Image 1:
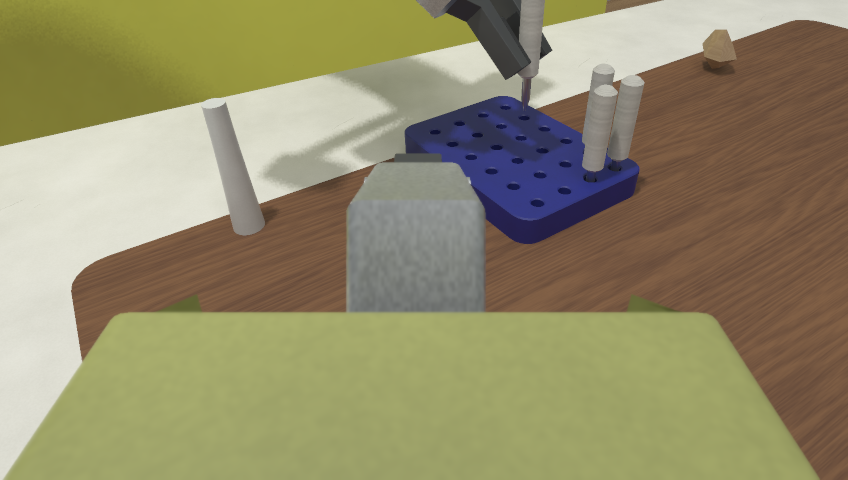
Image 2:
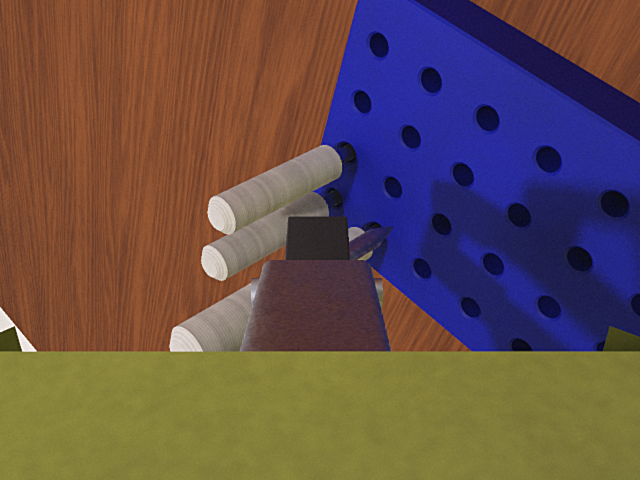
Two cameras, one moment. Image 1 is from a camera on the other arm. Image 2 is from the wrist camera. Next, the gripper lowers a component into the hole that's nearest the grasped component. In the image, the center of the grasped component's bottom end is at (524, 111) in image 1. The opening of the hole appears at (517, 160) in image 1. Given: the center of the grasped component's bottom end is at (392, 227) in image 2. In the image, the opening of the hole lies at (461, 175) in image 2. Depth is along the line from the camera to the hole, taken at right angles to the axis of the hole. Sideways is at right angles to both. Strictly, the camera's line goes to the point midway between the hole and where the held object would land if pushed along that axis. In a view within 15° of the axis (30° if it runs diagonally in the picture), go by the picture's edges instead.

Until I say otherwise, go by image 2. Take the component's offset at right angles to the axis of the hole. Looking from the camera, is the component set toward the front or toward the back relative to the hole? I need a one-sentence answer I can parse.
It is set toward the back.
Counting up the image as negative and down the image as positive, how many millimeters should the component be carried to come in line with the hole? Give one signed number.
-1.8 mm
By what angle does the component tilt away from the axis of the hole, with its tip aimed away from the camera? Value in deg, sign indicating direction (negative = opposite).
0
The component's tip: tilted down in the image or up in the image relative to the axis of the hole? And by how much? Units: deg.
0°
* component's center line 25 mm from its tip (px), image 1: (528, 64)
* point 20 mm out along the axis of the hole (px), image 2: (414, 204)
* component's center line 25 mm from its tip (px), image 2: (319, 271)
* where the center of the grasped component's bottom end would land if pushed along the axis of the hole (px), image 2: (460, 184)
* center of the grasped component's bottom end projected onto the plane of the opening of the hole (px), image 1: (520, 158)
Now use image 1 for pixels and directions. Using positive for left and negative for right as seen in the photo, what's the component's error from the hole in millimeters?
-1.5 mm
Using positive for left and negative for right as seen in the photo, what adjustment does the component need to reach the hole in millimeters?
+1.5 mm
